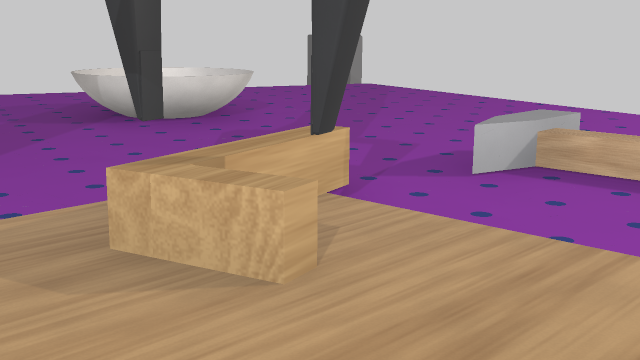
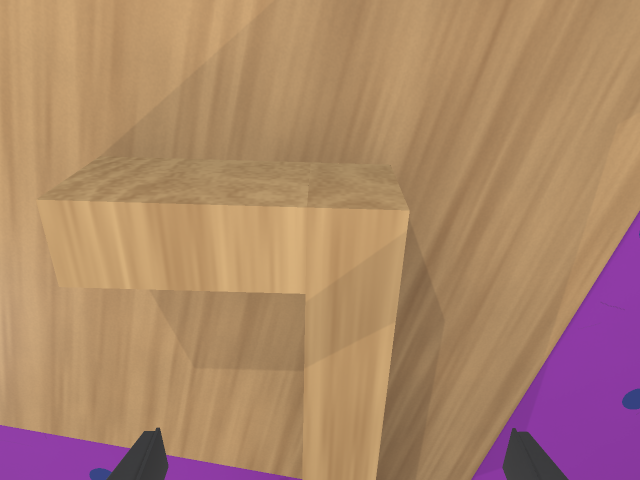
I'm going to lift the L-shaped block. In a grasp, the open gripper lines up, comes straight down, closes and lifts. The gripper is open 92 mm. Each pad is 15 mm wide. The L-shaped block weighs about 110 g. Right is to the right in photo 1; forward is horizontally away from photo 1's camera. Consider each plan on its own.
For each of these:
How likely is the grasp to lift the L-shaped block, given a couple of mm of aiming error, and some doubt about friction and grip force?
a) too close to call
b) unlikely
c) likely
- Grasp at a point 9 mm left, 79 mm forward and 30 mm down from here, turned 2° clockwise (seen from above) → b
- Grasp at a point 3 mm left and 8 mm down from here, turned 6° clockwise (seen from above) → b
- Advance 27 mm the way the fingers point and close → c
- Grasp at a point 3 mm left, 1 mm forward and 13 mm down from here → a
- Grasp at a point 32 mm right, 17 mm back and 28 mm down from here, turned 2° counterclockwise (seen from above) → b
